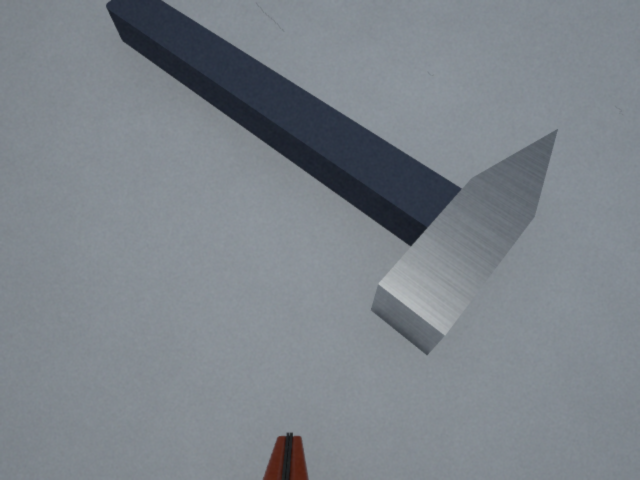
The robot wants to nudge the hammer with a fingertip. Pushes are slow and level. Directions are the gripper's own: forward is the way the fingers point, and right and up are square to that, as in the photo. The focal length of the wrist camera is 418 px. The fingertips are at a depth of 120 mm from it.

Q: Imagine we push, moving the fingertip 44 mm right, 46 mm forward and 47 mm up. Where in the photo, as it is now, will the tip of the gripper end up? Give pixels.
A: (414, 243)

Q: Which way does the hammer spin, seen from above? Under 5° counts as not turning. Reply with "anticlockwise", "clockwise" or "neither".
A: neither

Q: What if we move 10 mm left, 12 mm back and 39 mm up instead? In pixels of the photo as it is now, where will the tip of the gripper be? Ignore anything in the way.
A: (239, 348)
